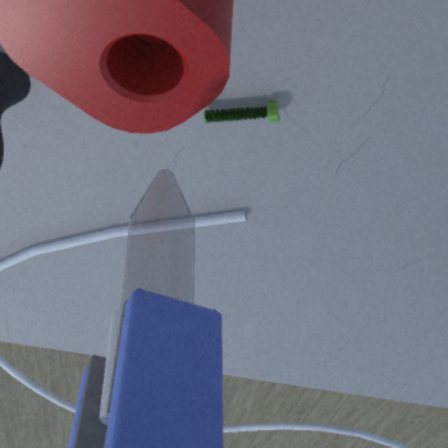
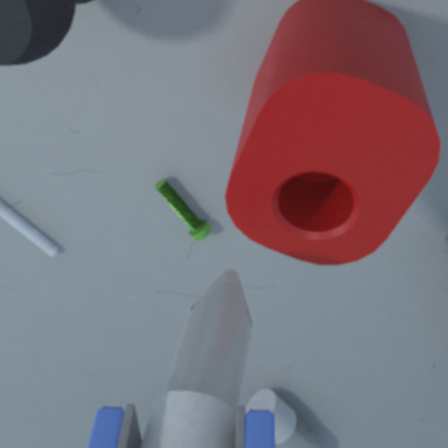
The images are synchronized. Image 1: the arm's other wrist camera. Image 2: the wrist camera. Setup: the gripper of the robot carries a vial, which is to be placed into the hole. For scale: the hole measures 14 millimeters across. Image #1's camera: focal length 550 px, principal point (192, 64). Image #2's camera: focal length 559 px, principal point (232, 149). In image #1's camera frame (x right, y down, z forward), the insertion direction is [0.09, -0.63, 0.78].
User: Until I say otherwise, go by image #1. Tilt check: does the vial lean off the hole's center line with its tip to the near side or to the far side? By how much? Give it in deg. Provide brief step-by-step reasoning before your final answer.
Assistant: Tip at (165, 173)
20 mm back along its center line: (159, 278)
If it were straight, that would be at (149, 273)
The difference has a component of 4.2 px to the far side
At about 3.37 px/mm, that's 4.2 / 3.37 = 1.2 mm
Its back end leans asin(1.2 / 20) = 3° that way, so its tip points to the near side
So: near side, 3 deg

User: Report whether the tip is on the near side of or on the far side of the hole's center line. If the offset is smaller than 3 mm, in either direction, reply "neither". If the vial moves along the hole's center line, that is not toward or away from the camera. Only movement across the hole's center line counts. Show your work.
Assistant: Image #1: tip at (165, 173), hole at (144, 69)
Image #2: tip at (231, 274), hole at (315, 206)
Let g be the gap along the axis, d the offset away from image #1's camera, and s the offset to the right in image #1
s ≈ 7.3 mm
In image #1 it looks 17.7 mm out along the axis: 0.65 g + 0.76 d - 0.04 s = 17.7
In image #2 it looks -14.9 mm across the axis (right is positive): -0.98 d + 0.19 s = -14.9
Solving: g = 8.2 mm, d = 16.6 mm
So: far side
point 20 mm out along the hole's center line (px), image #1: (123, 155)
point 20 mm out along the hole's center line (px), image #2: (312, 287)
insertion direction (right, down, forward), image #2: [0.15, -0.54, 0.83]
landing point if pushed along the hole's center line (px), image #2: (237, 243)
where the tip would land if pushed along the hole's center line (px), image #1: (170, 140)

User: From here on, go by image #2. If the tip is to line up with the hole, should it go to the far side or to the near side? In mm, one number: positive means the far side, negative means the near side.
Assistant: -11.8

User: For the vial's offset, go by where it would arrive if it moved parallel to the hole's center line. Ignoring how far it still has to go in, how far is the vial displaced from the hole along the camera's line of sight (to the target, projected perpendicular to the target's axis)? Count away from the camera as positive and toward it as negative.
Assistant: +11.8 mm

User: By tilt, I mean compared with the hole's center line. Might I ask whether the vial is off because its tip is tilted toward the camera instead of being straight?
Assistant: Yes

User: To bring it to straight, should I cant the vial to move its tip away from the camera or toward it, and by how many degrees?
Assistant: Tip away from the camera, 6°
